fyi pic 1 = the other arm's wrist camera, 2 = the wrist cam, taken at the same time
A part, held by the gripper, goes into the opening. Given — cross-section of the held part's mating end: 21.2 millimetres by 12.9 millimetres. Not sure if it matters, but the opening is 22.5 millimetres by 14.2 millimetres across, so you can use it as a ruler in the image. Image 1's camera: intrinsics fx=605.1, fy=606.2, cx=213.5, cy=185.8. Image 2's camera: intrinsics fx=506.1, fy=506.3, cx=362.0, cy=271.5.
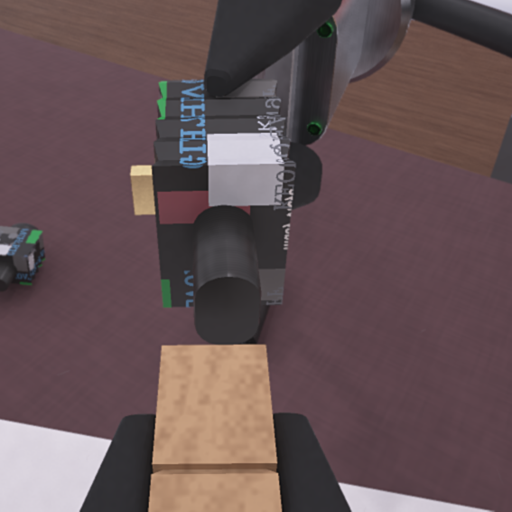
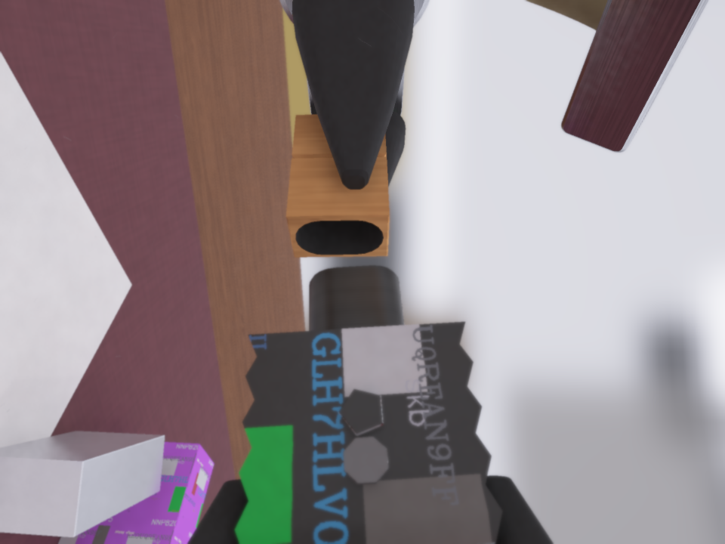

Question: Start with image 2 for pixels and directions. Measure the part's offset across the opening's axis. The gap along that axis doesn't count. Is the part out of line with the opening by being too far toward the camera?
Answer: Yes
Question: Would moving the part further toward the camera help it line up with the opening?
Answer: No
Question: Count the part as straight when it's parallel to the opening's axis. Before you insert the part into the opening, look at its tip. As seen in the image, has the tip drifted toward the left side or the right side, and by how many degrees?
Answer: The left side, 3 degrees
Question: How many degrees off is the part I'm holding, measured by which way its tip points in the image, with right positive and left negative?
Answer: -3°
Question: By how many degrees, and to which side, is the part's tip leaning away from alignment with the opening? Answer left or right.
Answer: 3 degrees, left
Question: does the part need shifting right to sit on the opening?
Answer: no
